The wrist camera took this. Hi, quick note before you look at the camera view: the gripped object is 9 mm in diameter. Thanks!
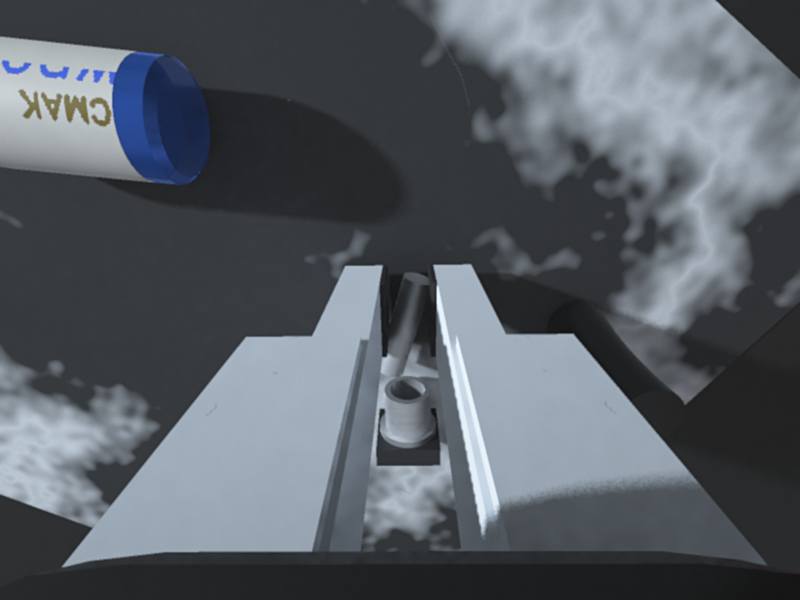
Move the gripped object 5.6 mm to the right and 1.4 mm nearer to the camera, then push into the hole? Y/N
No. Tilt the gripped object's tail end 16.0° to the left, pivoting on its tip. Then make that move, and guide it straight in.
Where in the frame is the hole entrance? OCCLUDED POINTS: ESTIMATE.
[407, 389]
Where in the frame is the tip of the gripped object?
[390, 369]
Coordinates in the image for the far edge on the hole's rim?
[407, 379]
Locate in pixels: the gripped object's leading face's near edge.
[390, 376]
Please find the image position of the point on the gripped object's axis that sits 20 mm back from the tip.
[406, 317]
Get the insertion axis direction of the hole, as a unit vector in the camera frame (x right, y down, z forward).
[0.01, 0.92, 0.40]
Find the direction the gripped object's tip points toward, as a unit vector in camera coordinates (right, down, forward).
[-0.26, 0.88, 0.39]
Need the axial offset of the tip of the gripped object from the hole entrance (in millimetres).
7.3
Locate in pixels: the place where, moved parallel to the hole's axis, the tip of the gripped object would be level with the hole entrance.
[391, 387]
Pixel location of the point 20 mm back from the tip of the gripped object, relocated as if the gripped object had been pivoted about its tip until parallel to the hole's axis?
[388, 315]
